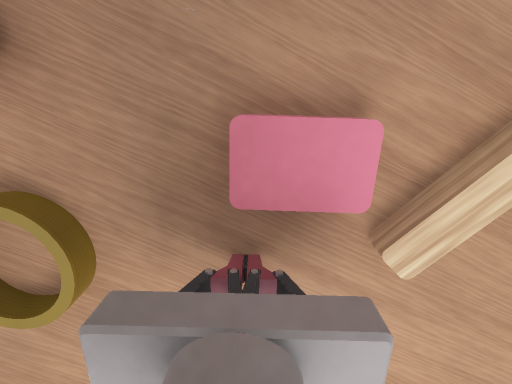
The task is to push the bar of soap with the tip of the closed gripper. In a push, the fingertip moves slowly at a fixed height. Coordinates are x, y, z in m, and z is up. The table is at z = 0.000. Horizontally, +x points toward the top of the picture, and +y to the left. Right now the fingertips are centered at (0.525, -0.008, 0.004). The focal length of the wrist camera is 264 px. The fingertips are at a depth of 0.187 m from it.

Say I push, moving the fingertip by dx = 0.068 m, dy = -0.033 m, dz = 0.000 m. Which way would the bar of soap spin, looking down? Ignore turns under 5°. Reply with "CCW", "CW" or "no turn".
no turn

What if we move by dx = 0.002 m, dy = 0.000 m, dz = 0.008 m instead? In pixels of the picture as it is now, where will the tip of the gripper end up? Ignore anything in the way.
(245, 265)
